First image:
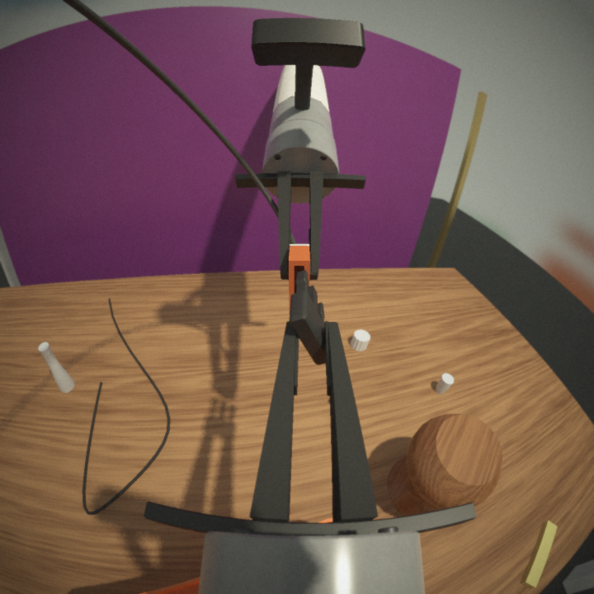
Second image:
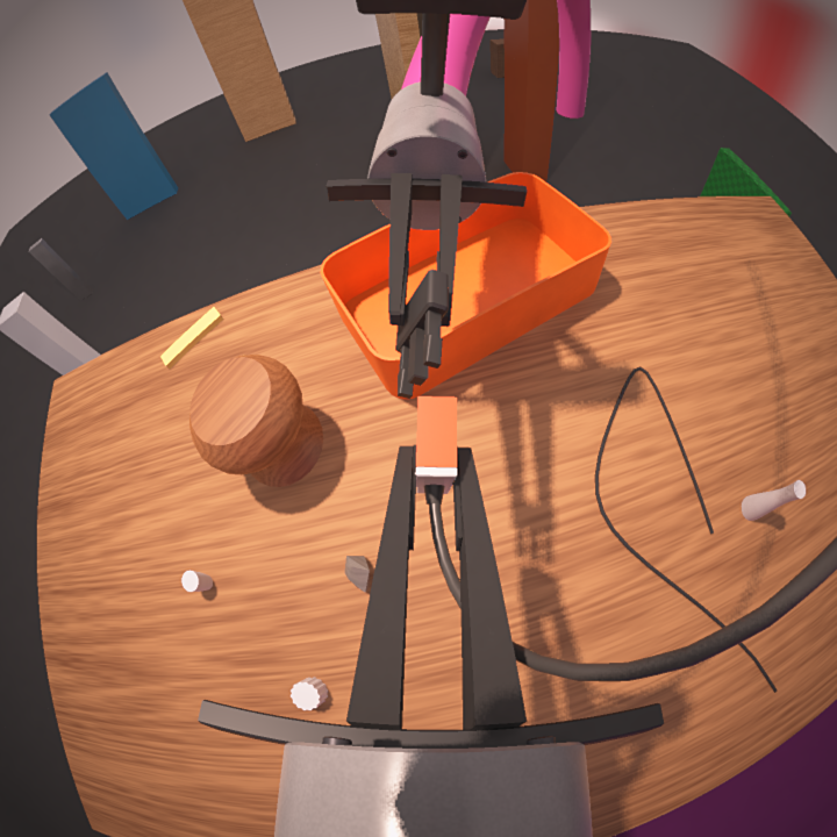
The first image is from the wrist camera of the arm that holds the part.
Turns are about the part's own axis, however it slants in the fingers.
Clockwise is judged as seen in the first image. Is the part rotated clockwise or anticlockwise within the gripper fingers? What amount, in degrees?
23.3 degrees anticlockwise

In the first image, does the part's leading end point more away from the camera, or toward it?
away

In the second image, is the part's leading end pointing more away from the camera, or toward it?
toward
